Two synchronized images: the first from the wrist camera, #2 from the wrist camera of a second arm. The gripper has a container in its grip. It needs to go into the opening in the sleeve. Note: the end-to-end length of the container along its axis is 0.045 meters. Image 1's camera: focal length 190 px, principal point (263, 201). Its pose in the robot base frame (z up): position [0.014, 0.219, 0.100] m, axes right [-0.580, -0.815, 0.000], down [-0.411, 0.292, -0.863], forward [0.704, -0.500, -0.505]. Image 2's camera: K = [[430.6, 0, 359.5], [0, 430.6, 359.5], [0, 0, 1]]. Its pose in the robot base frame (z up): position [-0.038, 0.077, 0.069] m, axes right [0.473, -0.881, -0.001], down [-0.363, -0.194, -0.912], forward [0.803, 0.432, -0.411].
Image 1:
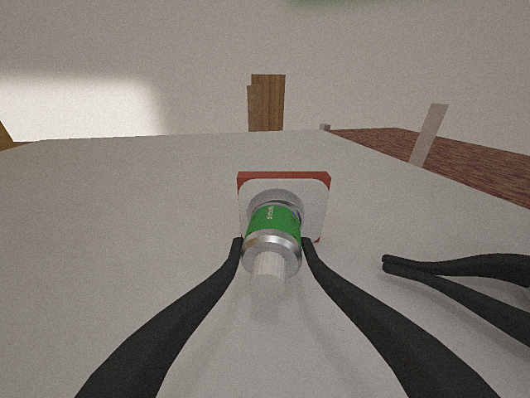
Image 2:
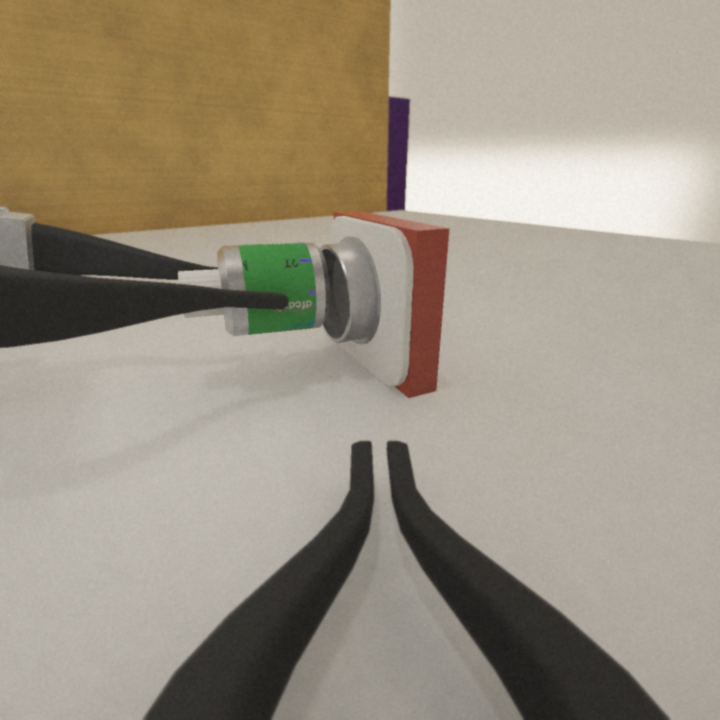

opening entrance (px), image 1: (276, 223)
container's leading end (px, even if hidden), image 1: (275, 221)
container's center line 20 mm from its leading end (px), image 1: (272, 243)
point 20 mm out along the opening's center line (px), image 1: (278, 245)
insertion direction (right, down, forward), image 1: [0.00, -0.50, 0.86]
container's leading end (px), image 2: (320, 285)
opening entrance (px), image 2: (329, 294)
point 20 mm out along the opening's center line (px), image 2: (274, 302)
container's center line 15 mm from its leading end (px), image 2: (276, 288)
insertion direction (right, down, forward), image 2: [0.90, -0.18, 0.40]
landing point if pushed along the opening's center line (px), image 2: (328, 284)
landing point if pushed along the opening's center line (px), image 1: (274, 218)

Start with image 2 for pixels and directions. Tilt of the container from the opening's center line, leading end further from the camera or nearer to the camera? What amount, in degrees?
nearer, 7°

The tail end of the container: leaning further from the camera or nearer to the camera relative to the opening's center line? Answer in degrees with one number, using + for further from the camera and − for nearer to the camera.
7

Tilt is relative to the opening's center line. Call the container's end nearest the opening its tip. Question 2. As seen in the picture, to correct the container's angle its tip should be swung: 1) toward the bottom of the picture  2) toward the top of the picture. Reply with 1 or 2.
2

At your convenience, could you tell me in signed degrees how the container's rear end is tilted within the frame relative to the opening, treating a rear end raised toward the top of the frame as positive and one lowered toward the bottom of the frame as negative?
+3°

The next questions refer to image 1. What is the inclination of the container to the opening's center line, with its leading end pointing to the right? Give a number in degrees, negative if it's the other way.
7

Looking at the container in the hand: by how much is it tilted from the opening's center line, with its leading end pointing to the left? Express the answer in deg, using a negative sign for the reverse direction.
-7
